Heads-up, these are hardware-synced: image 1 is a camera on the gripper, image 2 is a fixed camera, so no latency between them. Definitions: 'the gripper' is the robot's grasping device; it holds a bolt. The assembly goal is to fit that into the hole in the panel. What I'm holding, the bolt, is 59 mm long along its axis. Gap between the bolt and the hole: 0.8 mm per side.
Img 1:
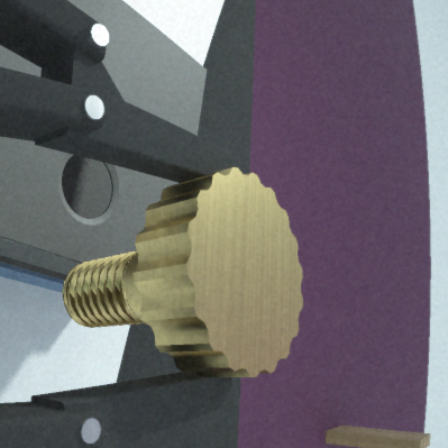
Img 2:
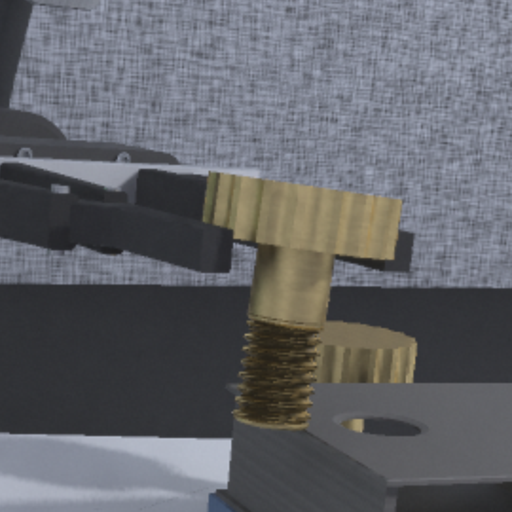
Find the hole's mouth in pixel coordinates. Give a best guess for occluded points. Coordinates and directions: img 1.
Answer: [90, 184]

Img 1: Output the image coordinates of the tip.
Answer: [86, 295]

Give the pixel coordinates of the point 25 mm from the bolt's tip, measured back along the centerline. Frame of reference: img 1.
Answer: [145, 286]

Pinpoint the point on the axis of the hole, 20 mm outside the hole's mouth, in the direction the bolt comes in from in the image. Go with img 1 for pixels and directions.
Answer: [136, 174]

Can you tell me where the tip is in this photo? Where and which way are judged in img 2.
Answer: [270, 422]

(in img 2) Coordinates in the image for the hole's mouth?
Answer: [380, 423]

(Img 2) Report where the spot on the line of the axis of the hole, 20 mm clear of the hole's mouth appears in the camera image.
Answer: [389, 349]

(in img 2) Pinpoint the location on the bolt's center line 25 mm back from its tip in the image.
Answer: [285, 324]

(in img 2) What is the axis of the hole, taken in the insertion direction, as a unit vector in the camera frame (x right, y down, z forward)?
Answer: [-0.10, 0.98, 0.20]

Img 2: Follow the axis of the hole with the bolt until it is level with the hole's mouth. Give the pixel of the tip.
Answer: [269, 430]

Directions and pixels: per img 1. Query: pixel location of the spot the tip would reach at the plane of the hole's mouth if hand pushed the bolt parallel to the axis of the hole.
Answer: [82, 295]

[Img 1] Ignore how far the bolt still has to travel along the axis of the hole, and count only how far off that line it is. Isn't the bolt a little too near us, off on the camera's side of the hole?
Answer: Yes

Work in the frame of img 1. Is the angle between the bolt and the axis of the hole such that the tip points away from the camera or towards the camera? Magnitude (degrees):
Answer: 1 deg away

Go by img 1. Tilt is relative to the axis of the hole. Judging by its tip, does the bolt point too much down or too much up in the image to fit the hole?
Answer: down

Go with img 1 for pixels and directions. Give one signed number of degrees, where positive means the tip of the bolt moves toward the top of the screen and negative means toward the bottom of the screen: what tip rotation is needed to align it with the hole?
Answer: 5

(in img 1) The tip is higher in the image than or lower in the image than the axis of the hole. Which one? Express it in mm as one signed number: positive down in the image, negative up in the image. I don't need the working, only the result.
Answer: 33.5

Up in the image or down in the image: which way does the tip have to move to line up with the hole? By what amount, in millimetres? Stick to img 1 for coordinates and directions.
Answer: 33.5 mm up
